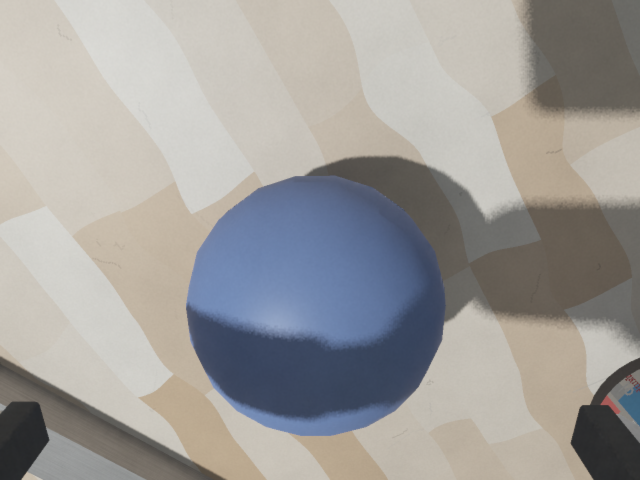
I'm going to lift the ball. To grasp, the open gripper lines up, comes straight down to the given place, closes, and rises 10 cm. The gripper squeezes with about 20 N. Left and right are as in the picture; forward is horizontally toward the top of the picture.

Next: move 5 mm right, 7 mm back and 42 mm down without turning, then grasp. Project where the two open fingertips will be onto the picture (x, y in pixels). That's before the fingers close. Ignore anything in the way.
[158, 327] and [507, 328]

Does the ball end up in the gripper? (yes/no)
yes

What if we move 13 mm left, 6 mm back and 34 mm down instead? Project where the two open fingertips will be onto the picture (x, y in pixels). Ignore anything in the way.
[76, 337] and [447, 339]

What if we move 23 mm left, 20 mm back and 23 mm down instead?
[24, 415] and [411, 418]
